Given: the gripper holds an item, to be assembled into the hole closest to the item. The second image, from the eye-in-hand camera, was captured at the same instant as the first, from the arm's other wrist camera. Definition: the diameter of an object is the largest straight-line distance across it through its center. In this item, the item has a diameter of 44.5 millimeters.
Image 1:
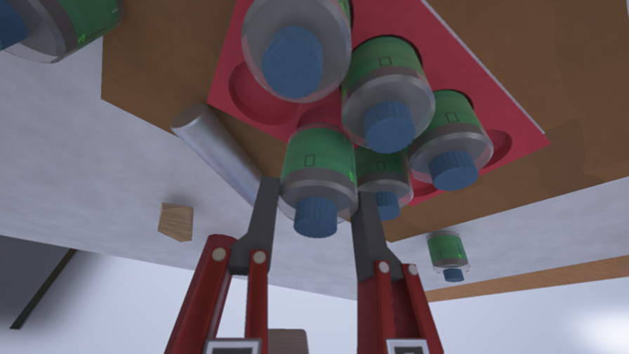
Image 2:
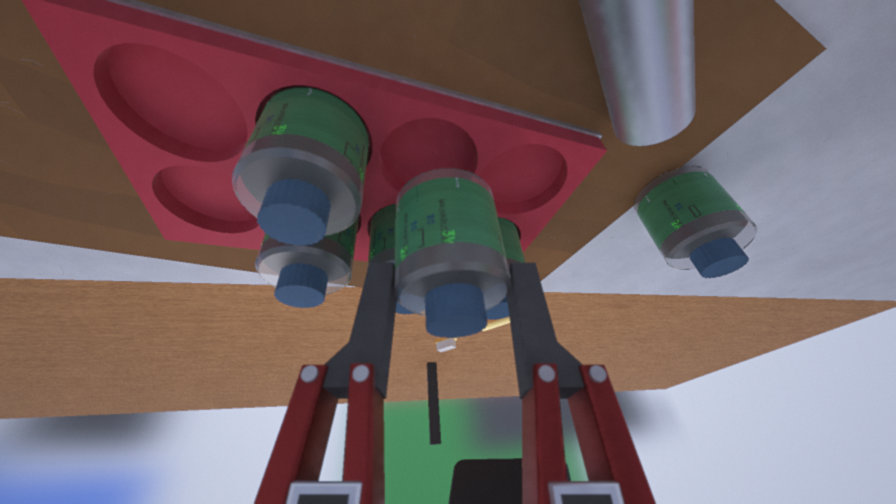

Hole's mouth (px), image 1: x=328, y=132
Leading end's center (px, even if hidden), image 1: x=320, y=147
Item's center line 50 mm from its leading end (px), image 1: x=316, y=210
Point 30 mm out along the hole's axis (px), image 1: x=326, y=161
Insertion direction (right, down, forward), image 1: [0.08, -0.79, 0.61]
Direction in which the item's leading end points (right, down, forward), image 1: [0.06, -0.76, 0.65]
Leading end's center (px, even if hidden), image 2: x=444, y=202
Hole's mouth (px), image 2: x=429, y=163
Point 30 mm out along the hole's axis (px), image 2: x=432, y=207
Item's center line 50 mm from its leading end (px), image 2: x=454, y=300
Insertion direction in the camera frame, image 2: [-0.08, -0.80, 0.59]
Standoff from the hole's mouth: 23 mm
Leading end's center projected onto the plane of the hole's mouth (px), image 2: x=441, y=170
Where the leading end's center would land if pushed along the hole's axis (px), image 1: x=322, y=126

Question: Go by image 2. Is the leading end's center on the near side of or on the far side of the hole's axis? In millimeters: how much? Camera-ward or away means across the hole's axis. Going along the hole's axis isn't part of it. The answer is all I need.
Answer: Far side, 5 mm

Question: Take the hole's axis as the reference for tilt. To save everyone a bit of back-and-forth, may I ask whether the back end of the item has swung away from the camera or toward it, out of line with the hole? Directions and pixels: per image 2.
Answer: Away

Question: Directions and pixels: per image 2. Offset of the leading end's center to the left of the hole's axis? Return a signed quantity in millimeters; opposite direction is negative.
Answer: -6
